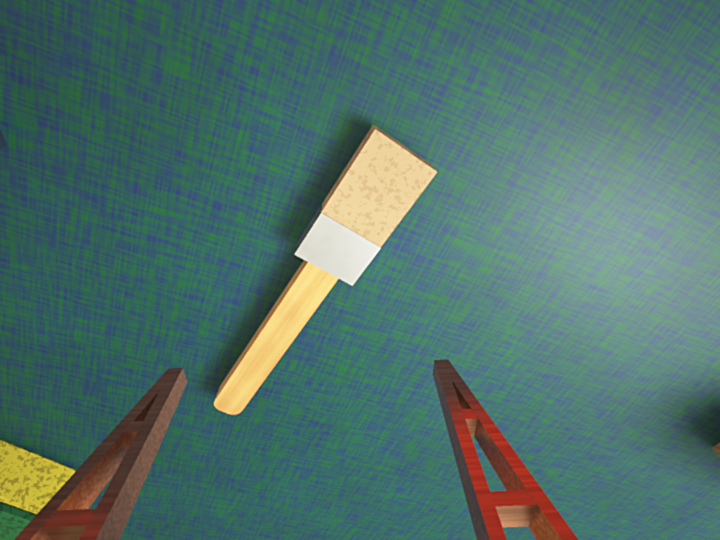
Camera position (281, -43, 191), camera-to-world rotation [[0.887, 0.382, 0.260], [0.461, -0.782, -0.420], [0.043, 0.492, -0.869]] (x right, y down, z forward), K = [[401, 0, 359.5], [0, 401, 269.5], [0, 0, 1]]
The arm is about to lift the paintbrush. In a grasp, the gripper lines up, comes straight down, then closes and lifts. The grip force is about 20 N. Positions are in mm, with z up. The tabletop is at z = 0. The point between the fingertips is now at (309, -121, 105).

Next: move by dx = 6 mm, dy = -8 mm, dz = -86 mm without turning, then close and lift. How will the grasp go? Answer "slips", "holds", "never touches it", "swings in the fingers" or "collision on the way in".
never touches it

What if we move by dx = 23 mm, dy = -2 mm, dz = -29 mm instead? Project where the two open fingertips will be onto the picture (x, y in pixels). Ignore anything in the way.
(273, 340) and (466, 334)

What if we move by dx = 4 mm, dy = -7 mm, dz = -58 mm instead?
(236, 290) and (404, 286)

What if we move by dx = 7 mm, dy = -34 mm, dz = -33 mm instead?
(206, 379) and (385, 373)
